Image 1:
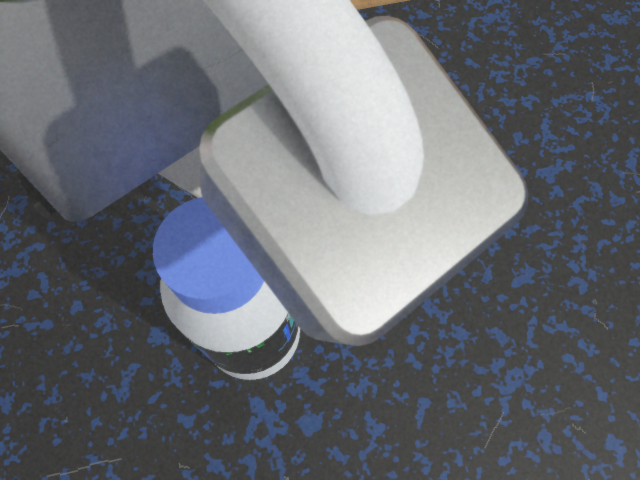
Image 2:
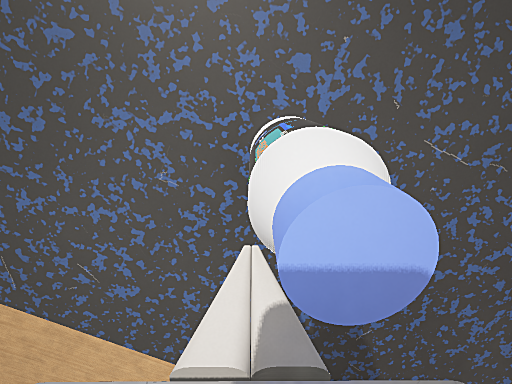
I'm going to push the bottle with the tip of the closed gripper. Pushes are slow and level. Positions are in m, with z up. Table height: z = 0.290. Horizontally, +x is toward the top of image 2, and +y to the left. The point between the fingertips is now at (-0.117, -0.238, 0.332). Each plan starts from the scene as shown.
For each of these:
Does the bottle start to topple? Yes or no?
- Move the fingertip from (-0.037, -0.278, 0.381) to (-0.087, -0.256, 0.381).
Yes
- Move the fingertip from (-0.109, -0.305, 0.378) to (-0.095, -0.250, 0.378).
Yes
